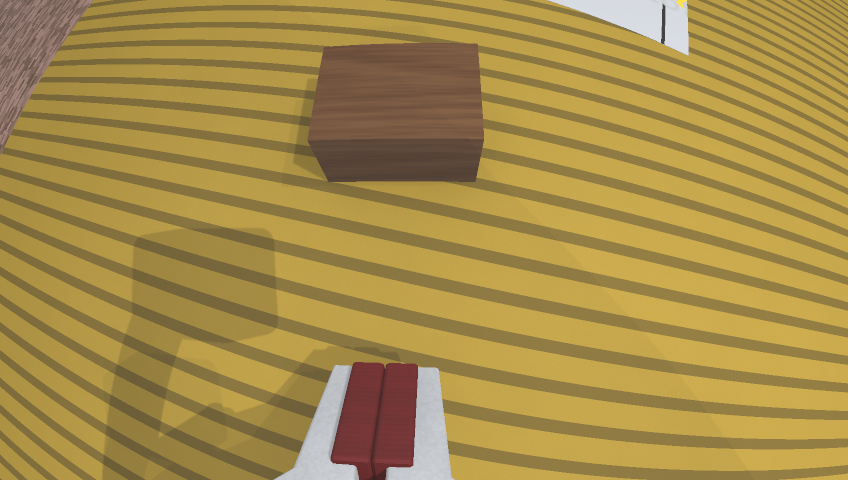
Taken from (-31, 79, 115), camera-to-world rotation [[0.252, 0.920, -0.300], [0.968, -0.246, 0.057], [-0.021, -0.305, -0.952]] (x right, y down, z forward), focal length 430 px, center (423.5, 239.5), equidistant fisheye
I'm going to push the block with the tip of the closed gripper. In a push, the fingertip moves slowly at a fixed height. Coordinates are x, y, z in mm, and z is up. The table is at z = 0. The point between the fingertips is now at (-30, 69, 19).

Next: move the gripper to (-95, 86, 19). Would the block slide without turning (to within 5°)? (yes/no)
yes

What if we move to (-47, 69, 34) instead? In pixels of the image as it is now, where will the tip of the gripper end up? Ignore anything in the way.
(357, 305)
